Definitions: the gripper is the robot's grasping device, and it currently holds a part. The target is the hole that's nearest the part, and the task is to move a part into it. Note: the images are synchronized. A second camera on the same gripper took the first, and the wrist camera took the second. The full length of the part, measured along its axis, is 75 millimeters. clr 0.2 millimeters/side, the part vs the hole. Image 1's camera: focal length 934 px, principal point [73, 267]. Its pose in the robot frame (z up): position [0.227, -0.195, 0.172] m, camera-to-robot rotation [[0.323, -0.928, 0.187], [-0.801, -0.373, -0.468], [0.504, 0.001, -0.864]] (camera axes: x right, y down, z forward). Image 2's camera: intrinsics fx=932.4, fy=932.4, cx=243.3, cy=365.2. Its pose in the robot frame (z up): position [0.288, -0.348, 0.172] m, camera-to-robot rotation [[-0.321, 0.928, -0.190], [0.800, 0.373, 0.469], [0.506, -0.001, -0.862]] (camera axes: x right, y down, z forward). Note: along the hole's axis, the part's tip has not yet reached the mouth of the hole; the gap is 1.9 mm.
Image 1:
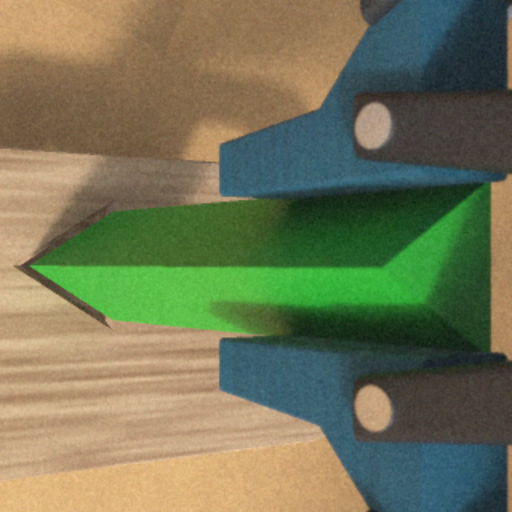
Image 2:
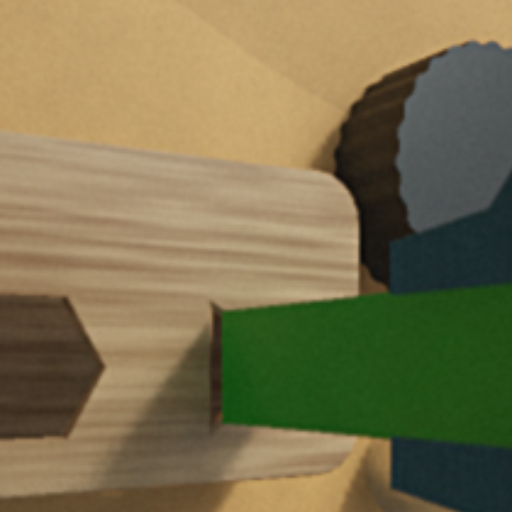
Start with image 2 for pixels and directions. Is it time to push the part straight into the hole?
Yes. It's lined up and straight, so slide it straight in.
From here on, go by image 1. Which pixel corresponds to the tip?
[86, 265]
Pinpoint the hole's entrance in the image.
[80, 265]
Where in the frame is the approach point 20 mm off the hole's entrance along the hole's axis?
[146, 265]
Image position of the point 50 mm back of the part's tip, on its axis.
[288, 267]
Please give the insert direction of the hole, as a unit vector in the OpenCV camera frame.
[-0.50, 0.00, 0.86]
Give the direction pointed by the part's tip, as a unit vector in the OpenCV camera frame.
[-0.50, 0.00, 0.87]
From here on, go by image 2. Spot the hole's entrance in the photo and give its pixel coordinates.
[243, 367]
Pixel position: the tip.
[249, 367]
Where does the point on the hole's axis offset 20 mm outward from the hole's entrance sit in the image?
[308, 367]
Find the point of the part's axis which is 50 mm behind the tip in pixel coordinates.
[455, 365]
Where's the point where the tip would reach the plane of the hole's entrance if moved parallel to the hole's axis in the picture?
[243, 367]
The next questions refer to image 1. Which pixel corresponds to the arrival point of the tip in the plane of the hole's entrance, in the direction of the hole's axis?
[80, 265]
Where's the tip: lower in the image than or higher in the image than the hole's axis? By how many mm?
lower, 0.1 mm
